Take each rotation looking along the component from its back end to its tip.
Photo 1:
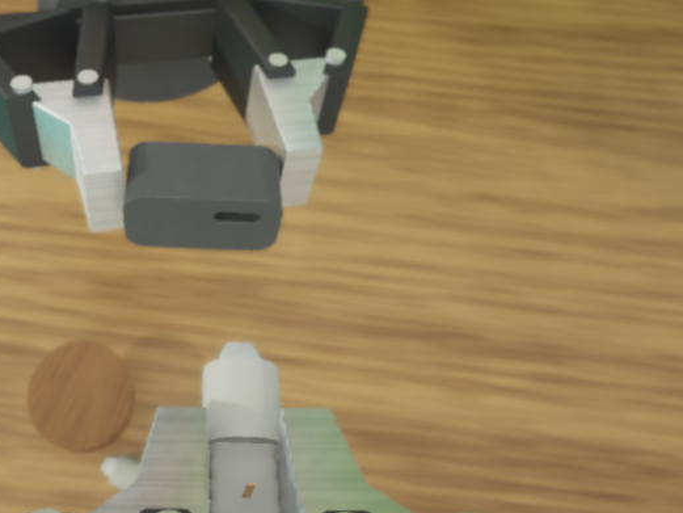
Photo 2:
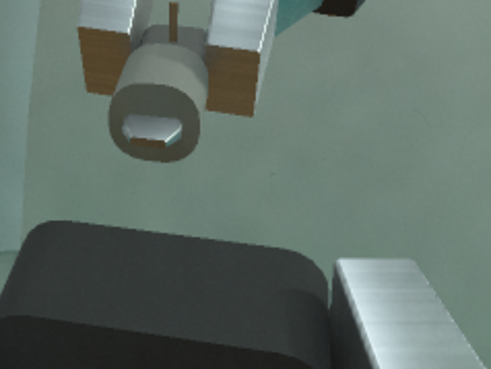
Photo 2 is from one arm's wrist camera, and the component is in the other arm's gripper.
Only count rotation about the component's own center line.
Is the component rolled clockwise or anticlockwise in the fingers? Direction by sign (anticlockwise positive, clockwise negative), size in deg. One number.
-3
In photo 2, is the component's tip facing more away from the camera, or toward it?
Toward
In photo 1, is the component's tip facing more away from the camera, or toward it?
Away
